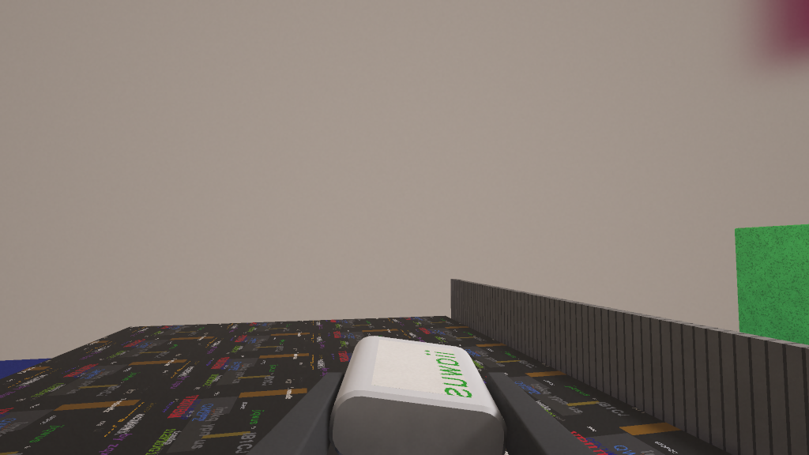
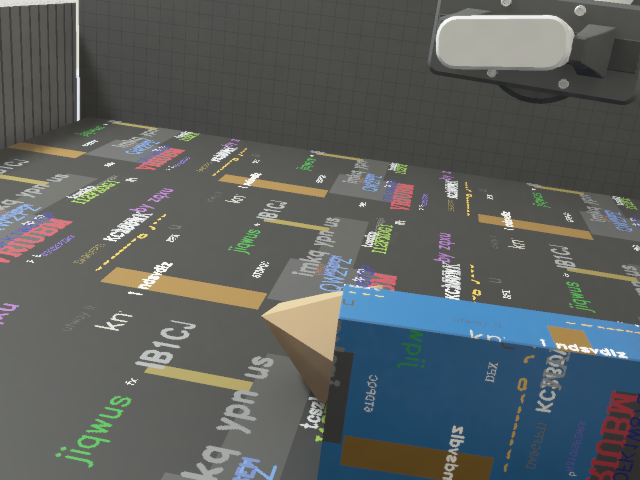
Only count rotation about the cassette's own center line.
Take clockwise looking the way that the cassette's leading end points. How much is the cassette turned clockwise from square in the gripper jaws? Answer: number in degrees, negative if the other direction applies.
8
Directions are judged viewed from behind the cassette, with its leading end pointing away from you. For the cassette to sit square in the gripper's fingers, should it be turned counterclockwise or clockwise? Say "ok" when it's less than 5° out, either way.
Counterclockwise
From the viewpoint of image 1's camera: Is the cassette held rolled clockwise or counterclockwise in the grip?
Clockwise
